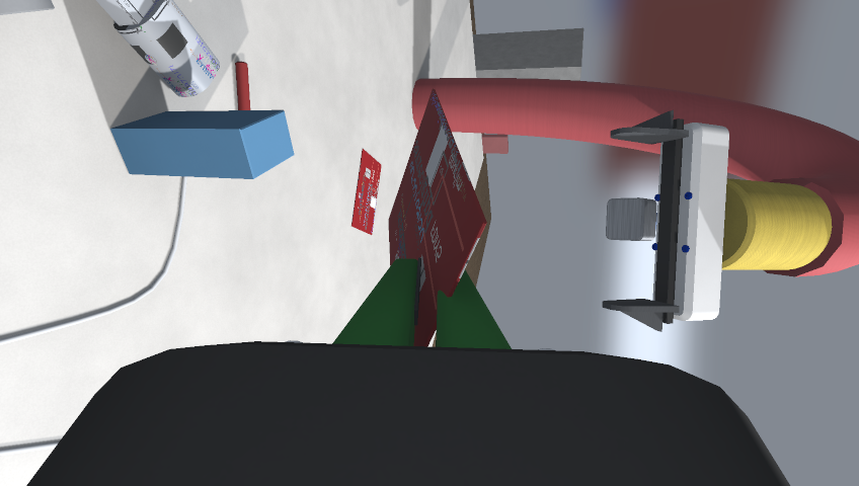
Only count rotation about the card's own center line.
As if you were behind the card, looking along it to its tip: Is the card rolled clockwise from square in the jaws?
yes
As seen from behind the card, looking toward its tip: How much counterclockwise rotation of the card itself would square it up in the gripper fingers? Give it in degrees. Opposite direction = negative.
+18
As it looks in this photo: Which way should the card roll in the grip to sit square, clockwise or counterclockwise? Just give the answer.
counterclockwise
